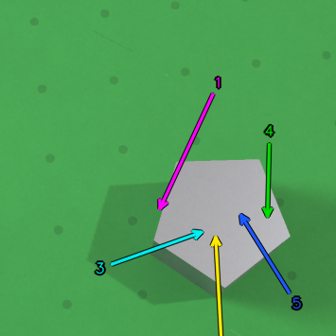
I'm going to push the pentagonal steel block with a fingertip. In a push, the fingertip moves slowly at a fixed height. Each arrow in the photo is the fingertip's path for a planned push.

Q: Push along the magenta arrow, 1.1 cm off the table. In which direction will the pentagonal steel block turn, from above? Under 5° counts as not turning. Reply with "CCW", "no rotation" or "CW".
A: CCW
